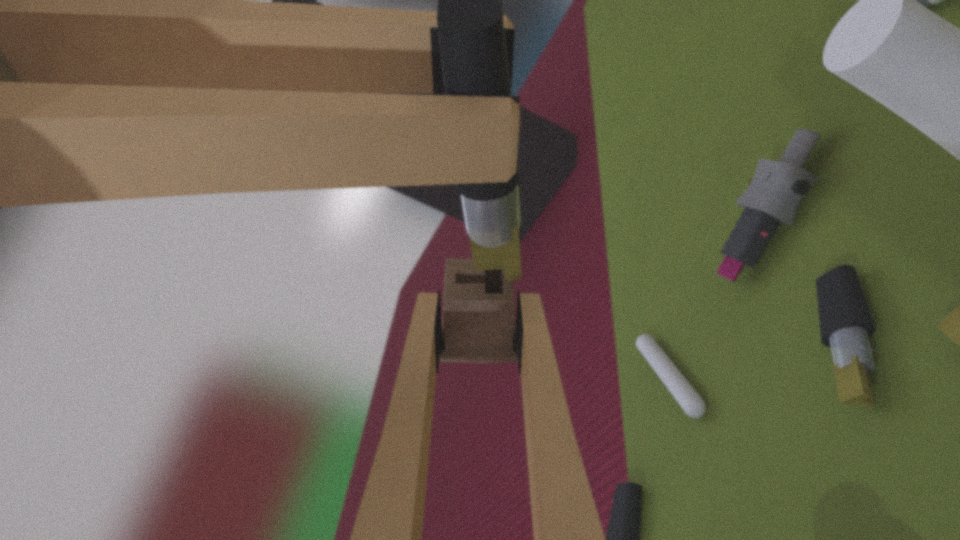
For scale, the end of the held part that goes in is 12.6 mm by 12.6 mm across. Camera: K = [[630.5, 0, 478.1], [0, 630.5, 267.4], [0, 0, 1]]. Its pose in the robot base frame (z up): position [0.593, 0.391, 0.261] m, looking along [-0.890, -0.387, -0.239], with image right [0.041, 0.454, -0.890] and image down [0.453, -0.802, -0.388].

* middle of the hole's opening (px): [478, 278]
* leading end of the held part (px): [497, 264]
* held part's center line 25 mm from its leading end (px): [490, 198]
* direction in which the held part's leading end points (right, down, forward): [0.09, 0.64, 0.76]
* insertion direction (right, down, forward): [0.00, 0.79, 0.62]
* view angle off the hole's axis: 51°
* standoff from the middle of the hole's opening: 5.0 mm
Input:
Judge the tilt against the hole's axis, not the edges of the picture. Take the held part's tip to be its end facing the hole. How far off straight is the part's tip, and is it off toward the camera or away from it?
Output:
12°, away from the camera
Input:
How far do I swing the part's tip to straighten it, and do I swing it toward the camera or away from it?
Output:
12°, toward the camera
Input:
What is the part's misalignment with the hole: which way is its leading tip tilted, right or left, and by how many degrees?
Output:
Right, 5 degrees
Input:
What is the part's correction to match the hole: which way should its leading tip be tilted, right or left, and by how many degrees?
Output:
Left, 5 degrees
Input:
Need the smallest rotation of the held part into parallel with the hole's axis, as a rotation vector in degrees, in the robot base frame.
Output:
[-6, -4, 11]
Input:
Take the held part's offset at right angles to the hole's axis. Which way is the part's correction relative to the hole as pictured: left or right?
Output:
Left
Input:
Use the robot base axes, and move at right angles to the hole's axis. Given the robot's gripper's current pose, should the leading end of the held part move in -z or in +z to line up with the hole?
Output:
+z
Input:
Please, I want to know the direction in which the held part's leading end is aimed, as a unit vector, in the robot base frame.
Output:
[-0.38, -0.77, -0.51]
